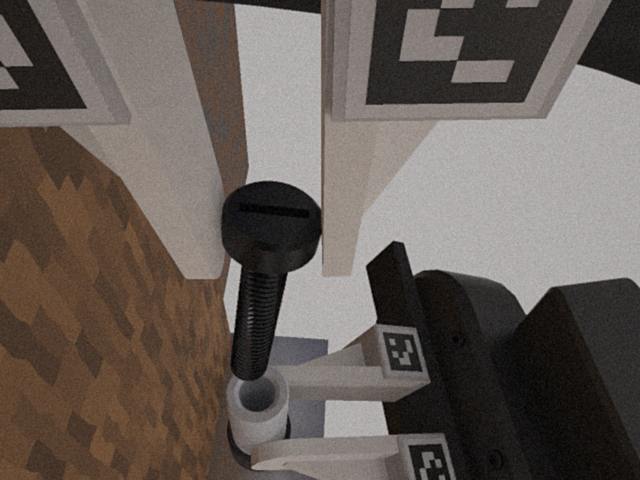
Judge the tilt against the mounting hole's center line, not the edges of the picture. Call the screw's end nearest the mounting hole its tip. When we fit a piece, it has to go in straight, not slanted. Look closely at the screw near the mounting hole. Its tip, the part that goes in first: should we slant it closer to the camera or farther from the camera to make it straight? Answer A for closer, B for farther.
B
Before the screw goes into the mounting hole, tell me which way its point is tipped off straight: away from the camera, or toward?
Toward
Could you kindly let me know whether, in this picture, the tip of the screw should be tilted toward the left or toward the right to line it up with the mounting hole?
The tip should be tilted toward the right.
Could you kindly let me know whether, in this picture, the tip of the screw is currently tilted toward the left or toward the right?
The tip is tilted toward the left.
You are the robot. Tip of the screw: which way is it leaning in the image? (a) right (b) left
b
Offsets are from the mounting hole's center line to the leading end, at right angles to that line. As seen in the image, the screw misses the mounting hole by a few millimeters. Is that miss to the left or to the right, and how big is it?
To the left, 1.4 mm
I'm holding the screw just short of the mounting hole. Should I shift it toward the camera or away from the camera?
I should shift it toward the camera.
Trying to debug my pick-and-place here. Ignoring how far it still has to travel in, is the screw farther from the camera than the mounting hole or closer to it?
Farther
